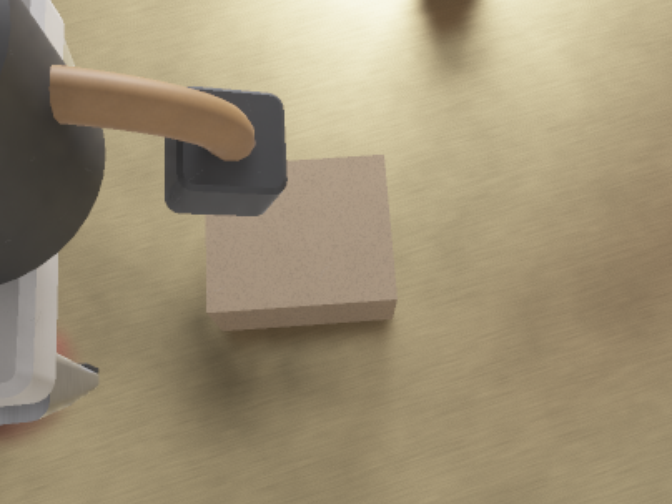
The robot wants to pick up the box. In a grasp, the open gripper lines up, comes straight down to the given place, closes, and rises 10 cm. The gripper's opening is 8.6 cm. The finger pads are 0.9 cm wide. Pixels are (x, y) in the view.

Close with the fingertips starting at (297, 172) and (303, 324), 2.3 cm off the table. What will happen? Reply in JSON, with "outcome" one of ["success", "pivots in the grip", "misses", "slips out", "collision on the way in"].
{"outcome": "success"}
